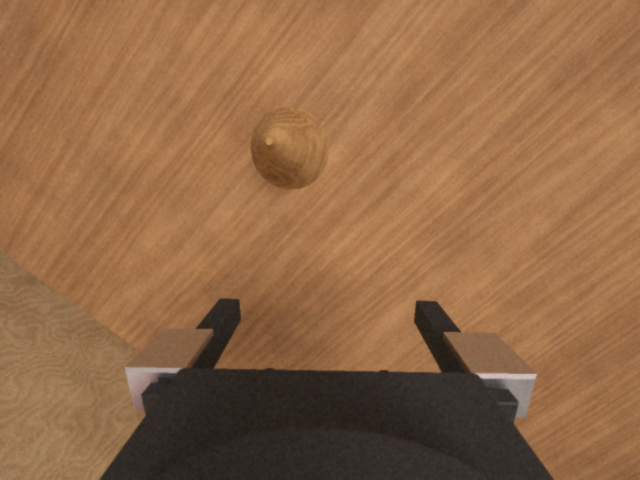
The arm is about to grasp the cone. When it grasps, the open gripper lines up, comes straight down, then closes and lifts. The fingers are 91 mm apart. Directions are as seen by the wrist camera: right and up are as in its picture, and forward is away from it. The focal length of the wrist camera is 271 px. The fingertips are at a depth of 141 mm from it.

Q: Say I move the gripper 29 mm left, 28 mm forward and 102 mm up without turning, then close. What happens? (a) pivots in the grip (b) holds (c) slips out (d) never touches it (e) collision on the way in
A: b

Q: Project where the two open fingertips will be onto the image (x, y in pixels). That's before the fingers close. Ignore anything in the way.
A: (206, 135) and (351, 134)

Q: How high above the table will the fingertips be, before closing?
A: 66 mm
